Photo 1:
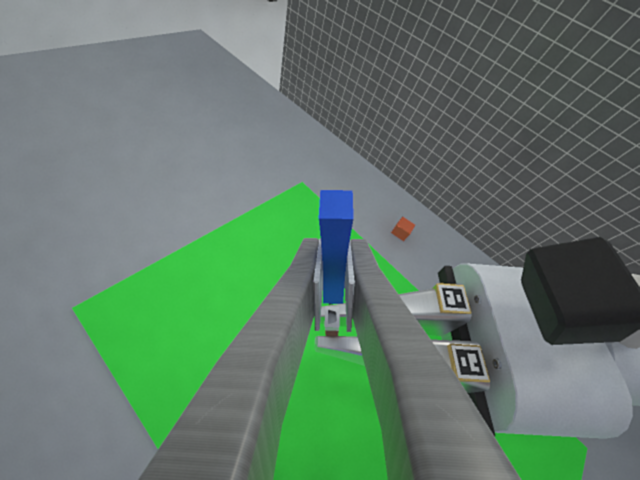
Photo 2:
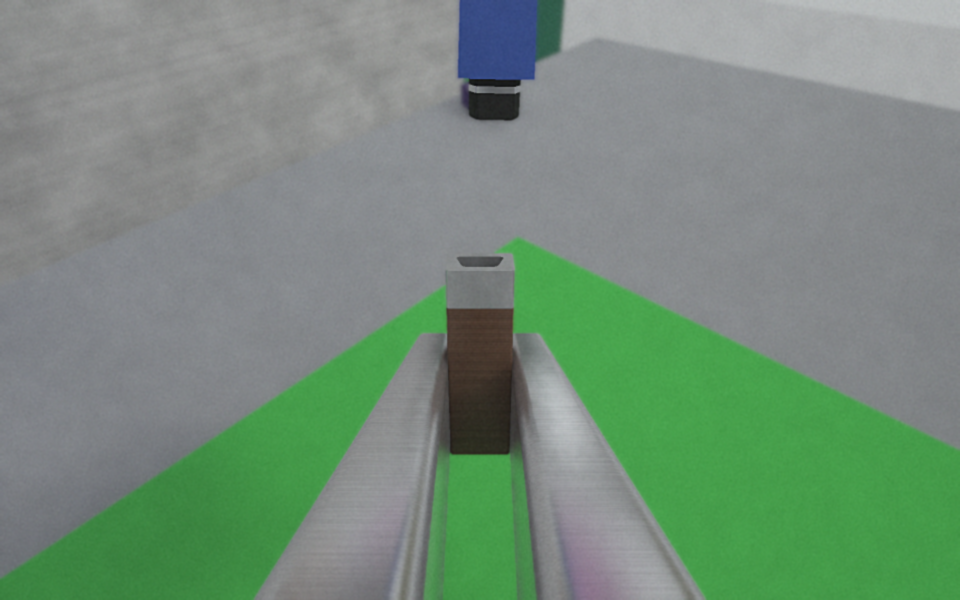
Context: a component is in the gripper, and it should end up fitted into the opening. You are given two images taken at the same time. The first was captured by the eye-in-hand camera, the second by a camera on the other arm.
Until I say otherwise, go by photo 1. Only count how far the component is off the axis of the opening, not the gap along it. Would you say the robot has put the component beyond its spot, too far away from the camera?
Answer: Yes

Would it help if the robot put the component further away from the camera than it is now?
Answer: No
